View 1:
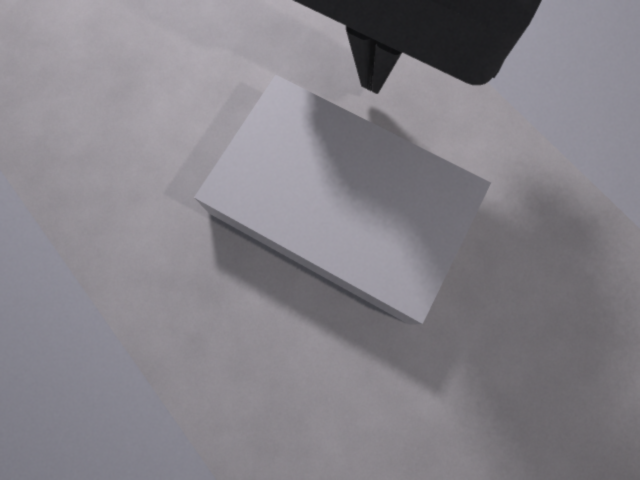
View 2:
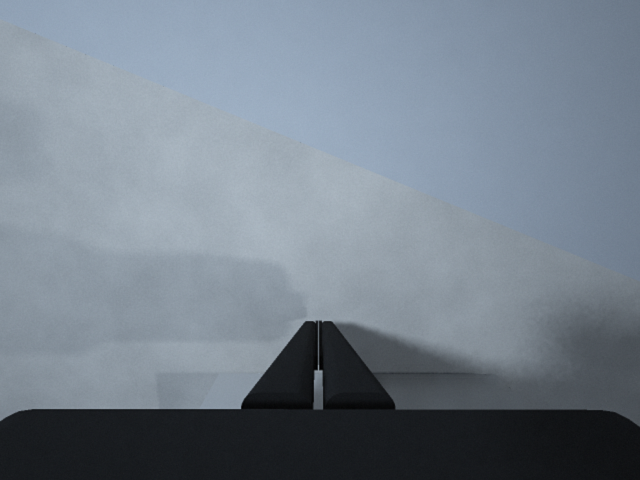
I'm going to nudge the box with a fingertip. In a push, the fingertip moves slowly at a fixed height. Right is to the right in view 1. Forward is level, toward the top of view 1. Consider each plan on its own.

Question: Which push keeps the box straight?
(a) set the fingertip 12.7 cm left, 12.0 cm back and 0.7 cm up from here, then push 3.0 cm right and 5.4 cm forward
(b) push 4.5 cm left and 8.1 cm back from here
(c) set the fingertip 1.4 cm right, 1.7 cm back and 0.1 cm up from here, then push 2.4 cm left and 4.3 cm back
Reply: (c)

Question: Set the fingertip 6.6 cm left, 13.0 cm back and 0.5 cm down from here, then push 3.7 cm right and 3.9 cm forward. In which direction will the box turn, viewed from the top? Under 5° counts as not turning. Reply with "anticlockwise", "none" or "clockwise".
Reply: none

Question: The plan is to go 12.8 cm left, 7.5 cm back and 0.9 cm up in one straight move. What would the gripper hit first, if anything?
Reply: The box

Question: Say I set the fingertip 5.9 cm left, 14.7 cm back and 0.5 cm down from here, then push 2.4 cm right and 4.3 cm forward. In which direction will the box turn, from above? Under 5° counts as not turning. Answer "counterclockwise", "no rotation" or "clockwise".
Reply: no rotation

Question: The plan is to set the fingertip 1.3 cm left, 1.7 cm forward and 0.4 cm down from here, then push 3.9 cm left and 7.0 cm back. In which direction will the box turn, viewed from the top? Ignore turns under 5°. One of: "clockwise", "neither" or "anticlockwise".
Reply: anticlockwise

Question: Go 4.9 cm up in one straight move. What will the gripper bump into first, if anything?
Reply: Nothing

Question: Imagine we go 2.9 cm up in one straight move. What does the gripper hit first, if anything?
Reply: Nothing

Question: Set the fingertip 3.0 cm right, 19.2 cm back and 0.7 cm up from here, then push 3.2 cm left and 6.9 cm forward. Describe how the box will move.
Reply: It slides, and turns counterclockwise by about 10° (seen from above).

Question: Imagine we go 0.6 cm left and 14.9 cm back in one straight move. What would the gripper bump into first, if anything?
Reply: The box

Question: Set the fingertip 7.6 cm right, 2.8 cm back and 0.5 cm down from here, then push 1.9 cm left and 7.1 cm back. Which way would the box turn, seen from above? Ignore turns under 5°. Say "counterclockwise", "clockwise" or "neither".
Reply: clockwise
